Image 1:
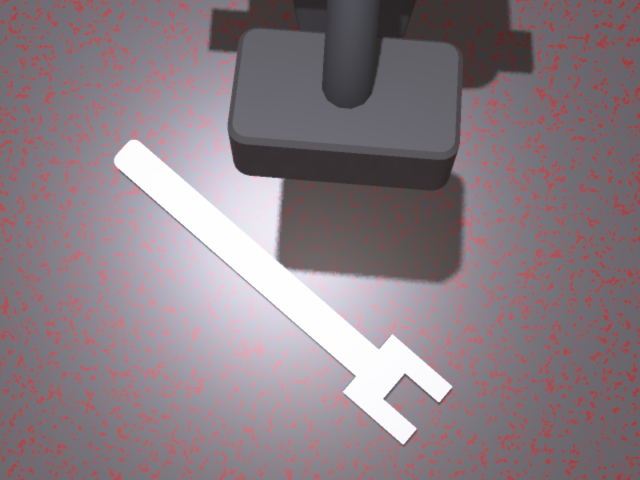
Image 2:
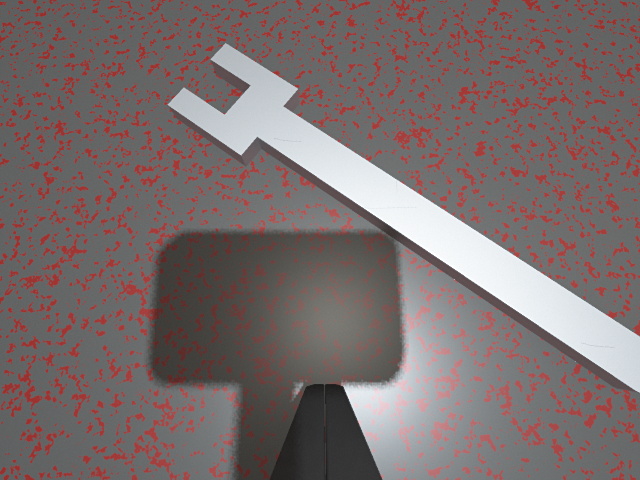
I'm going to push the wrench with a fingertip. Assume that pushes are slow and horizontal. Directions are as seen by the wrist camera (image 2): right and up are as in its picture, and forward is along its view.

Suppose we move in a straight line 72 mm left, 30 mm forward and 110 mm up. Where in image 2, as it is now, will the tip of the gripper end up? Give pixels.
(122, 49)

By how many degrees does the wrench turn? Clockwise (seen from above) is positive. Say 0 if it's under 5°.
0

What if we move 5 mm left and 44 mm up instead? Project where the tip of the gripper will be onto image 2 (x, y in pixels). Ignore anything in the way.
(305, 232)

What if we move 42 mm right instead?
(475, 390)
